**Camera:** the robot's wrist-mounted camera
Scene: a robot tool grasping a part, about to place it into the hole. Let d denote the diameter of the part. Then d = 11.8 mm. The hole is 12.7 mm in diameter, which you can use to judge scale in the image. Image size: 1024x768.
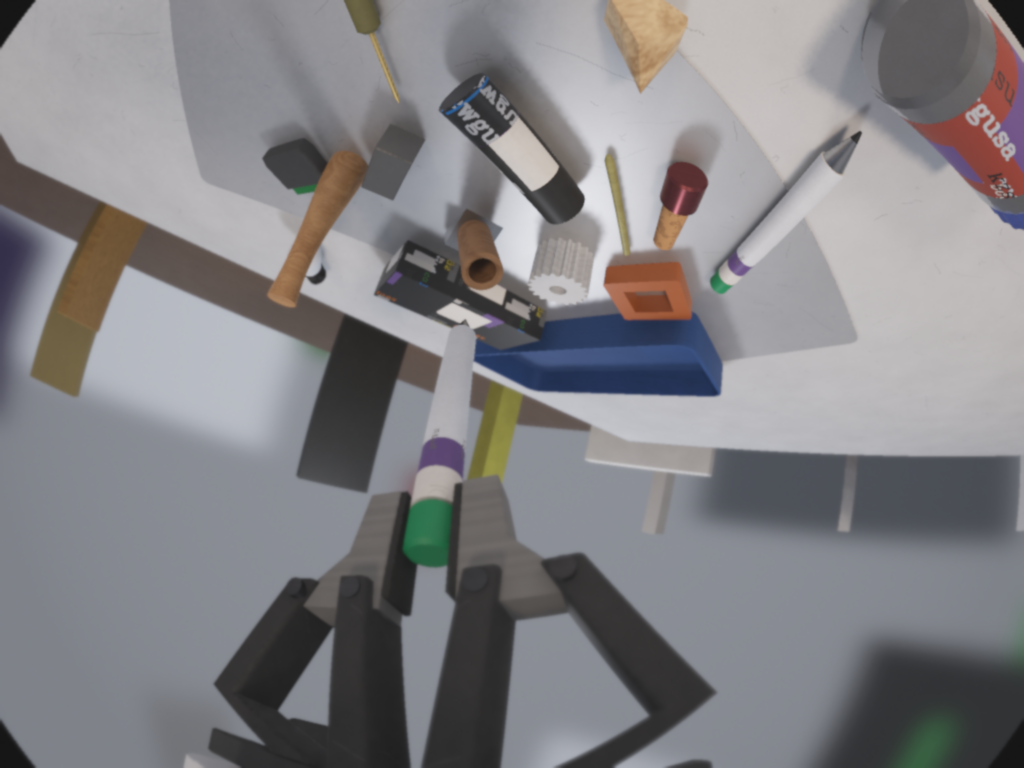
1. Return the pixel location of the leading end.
(465,320)
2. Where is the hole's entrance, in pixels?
(482,272)
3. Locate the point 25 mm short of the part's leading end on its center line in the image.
(460,344)
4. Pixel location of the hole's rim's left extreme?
(468,274)
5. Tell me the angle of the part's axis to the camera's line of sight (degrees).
23.6°
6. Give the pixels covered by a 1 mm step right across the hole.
2.3
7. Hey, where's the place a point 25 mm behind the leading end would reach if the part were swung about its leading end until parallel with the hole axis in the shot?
(469,352)
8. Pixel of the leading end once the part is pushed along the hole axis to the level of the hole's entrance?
(464,316)
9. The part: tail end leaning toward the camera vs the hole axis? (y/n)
Yes
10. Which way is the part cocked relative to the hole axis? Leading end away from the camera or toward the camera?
Away
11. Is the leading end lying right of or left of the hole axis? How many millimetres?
Left, 11.6 mm
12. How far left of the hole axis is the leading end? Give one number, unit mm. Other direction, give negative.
+11.6
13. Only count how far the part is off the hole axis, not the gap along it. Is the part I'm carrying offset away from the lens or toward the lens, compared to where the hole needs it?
It's offset away from the lens.
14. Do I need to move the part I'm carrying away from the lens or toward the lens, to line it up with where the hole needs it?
I need to move it toward the lens.
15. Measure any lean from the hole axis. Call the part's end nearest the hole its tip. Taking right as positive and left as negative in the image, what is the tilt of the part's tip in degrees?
6.3°
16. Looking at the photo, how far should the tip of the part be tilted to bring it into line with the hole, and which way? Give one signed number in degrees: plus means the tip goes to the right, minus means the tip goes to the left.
-6.3°
